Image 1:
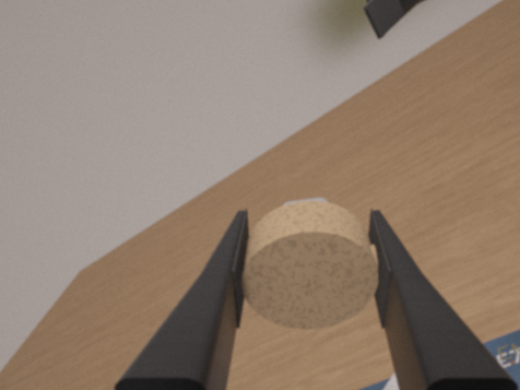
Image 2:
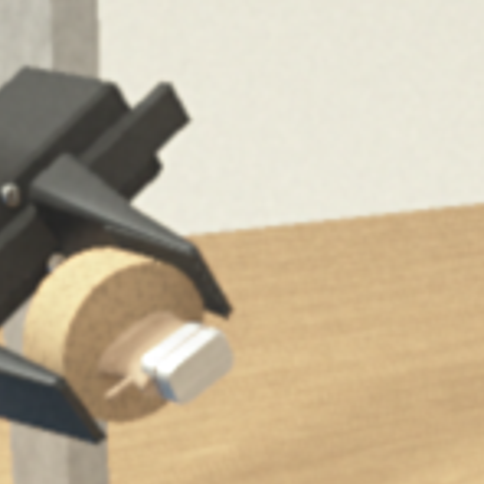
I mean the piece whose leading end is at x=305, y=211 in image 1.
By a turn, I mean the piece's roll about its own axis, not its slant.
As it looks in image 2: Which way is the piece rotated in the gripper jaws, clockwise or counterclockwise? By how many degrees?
Clockwise, 8 deg

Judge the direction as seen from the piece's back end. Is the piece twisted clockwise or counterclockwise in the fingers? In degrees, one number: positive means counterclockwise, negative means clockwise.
+8
